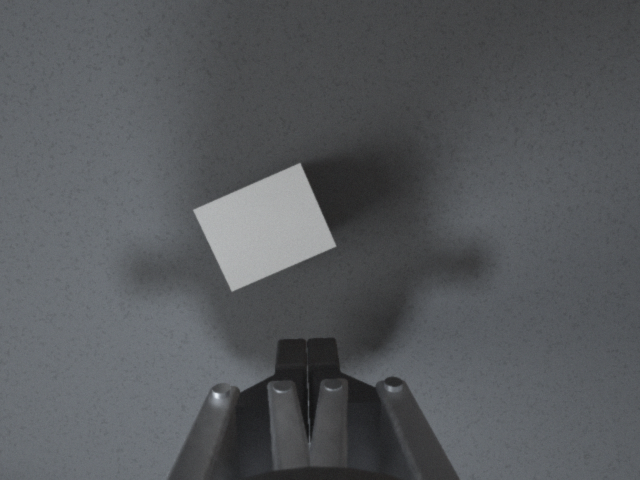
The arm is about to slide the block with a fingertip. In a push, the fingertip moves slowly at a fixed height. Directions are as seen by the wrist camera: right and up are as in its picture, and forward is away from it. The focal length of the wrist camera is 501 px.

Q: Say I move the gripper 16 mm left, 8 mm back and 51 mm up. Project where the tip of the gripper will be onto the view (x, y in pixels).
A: [252, 210]

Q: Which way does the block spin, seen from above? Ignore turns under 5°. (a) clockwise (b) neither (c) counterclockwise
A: a
